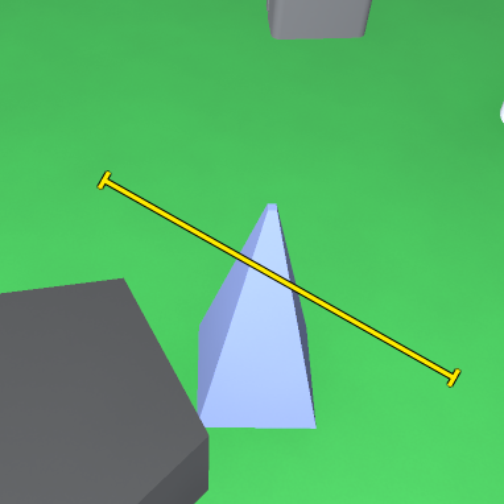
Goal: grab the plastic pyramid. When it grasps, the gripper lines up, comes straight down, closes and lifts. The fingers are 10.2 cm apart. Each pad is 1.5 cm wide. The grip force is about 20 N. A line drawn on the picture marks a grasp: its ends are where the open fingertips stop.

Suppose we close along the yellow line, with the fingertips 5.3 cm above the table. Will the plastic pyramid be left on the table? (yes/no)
no
